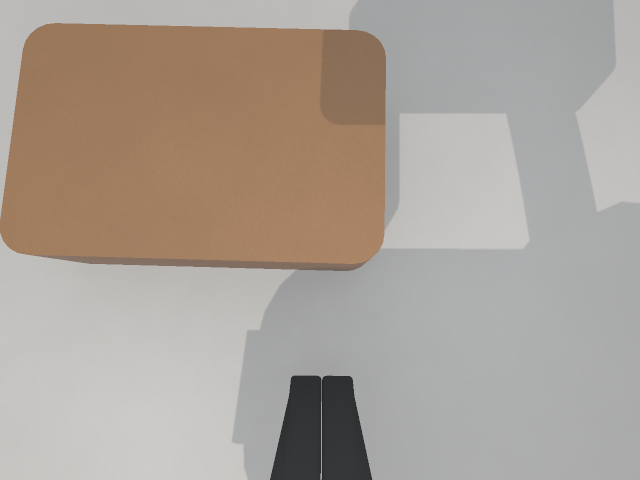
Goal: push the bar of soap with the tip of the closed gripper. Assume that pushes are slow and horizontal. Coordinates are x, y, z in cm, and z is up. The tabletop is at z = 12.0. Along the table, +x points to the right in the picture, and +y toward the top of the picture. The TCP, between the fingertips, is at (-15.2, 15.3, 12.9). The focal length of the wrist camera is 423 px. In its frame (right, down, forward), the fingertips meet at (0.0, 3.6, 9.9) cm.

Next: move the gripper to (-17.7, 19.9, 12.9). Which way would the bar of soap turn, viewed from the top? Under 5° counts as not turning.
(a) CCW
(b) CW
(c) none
c

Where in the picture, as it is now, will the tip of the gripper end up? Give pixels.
(220, 202)
